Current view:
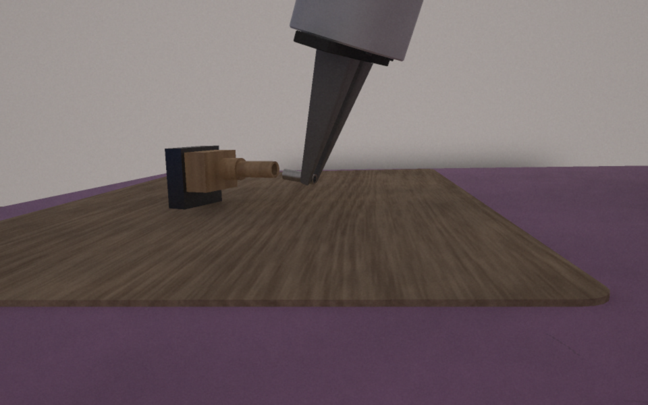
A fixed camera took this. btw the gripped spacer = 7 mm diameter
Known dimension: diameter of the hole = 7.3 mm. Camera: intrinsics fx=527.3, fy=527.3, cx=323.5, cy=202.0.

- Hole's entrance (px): (274, 169)
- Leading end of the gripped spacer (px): (284, 174)
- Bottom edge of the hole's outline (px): (274, 175)
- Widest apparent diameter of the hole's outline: 11 px
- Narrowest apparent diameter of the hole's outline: 6 px
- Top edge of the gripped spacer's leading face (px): (285, 168)
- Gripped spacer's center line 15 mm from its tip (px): (305, 177)
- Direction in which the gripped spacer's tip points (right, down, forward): [-0.90, -0.17, 0.39]
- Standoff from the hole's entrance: 7 mm
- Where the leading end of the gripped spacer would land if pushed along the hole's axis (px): (275, 173)
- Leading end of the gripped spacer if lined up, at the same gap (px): (284, 169)
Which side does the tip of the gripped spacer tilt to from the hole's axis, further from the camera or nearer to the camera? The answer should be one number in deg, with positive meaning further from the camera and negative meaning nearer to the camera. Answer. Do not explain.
-3.6
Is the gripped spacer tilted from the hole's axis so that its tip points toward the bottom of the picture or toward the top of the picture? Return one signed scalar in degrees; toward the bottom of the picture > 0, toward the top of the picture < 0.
-7.6
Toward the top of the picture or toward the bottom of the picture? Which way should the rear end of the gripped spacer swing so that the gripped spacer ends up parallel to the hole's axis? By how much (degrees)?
7.6° up
